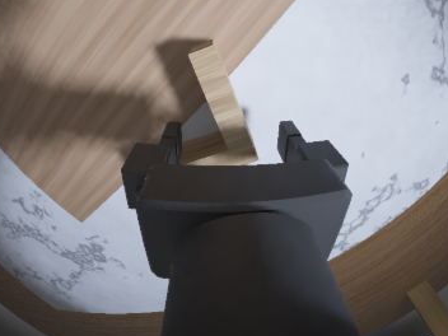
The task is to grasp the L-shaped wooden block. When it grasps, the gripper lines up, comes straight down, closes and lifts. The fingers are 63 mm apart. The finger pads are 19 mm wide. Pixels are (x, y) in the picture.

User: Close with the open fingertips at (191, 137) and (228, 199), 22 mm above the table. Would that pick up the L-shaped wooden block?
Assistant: Yes
